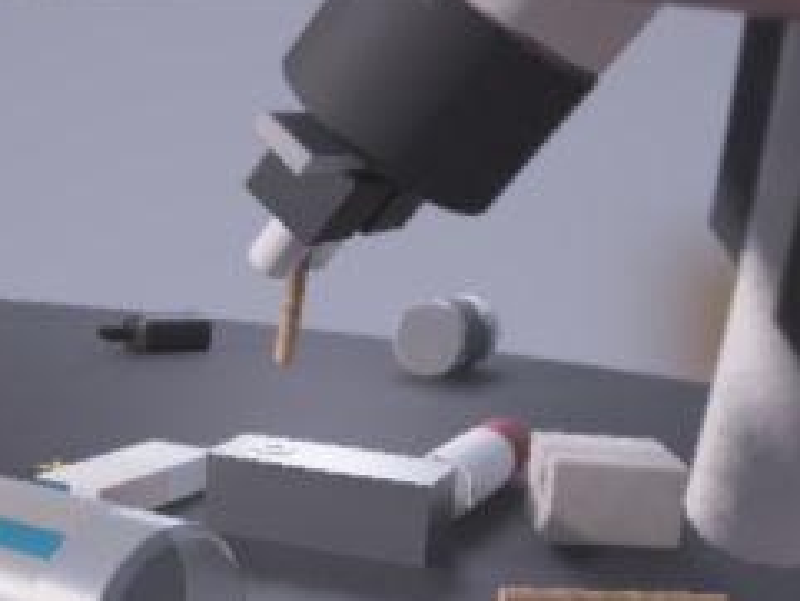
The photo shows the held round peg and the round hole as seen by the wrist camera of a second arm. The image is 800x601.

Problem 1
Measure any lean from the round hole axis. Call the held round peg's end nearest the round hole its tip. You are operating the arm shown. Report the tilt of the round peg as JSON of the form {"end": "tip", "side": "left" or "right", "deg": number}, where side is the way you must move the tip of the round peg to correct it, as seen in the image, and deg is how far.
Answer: {"end": "tip", "side": "right", "deg": 6}

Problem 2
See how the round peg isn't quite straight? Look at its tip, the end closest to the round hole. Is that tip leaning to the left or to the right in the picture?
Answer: Left

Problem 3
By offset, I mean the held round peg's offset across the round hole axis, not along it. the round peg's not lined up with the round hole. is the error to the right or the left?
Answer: to the right

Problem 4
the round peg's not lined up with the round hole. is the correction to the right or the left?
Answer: to the left
